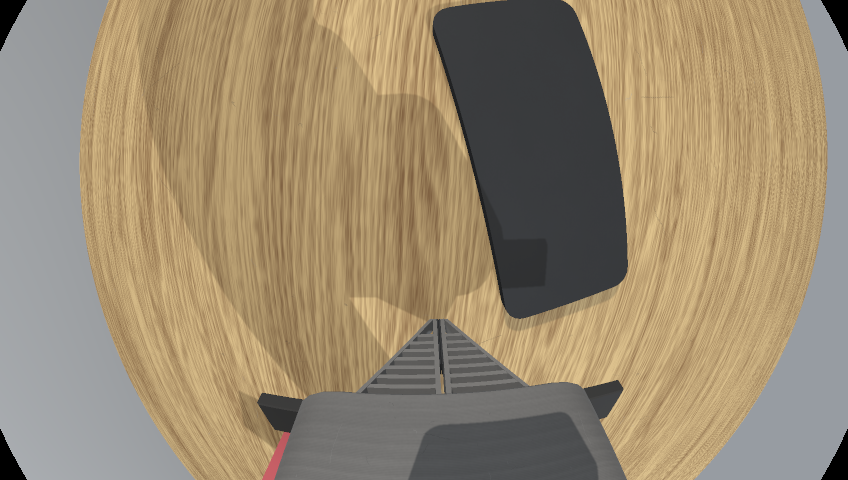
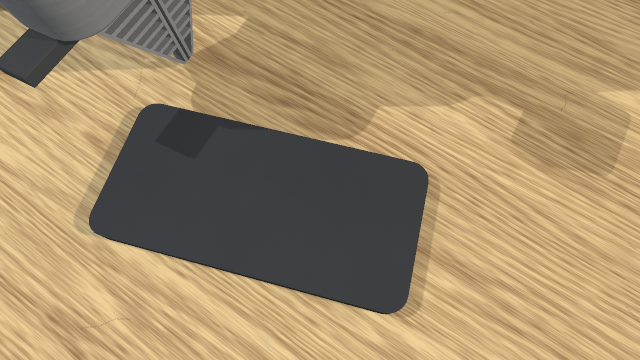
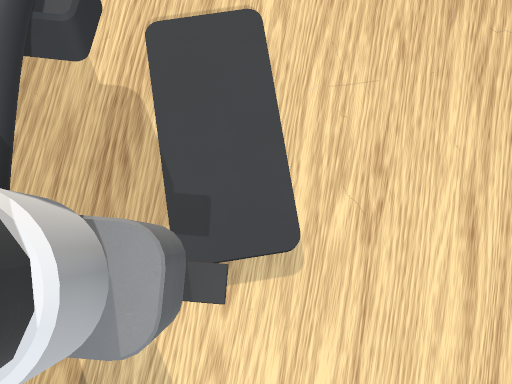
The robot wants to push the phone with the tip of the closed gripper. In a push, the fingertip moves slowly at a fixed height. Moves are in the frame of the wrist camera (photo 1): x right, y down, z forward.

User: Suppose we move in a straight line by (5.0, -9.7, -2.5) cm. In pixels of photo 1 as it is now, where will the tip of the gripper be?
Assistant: (548, 121)

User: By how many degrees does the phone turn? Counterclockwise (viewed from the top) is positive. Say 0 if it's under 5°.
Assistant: 0

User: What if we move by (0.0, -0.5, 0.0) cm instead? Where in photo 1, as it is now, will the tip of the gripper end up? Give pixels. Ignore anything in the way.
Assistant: (438, 315)

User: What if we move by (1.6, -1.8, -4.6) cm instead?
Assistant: (492, 311)
